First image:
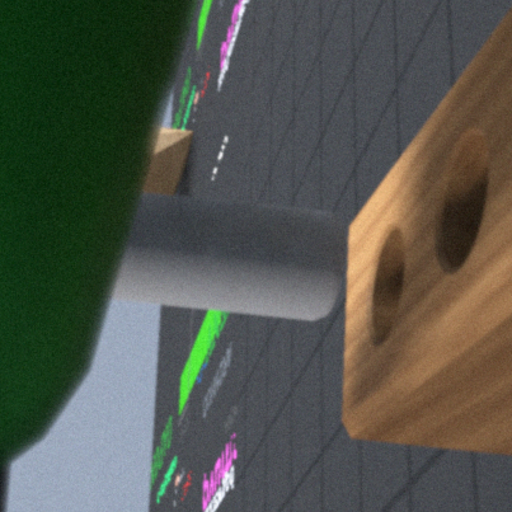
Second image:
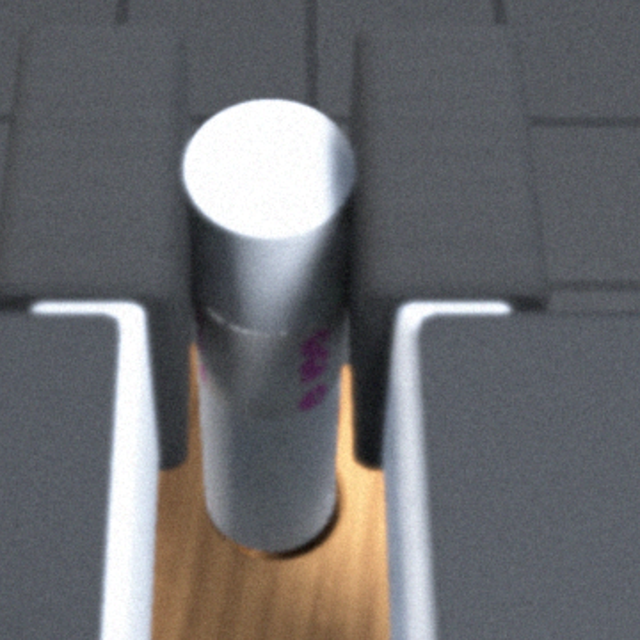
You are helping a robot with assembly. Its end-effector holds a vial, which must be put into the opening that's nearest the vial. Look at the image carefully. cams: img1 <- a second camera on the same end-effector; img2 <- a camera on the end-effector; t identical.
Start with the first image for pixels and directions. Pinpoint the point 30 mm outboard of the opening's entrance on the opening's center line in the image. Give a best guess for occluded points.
(83, 255)
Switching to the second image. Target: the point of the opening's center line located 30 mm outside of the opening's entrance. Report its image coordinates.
(279, 301)
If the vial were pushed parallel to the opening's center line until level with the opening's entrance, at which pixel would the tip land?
(269, 531)
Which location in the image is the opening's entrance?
(276, 497)
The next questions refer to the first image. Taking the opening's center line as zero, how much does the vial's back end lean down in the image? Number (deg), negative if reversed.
-1
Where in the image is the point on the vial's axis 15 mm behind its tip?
(176, 251)
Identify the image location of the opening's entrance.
(384, 284)
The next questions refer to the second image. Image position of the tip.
(270, 496)
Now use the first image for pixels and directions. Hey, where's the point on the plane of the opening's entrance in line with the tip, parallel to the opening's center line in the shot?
(395, 273)
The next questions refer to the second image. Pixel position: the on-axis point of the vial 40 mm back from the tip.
(270, 214)
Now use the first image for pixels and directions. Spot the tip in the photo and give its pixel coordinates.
(330, 267)
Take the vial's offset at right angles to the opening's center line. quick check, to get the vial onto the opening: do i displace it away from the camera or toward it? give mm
away from the camera, 3 mm
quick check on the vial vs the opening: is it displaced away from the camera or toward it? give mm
toward the camera, 3 mm
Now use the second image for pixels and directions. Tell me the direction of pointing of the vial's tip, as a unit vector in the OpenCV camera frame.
[0.00, 0.63, 0.78]
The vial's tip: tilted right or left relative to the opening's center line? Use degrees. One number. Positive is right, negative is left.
0
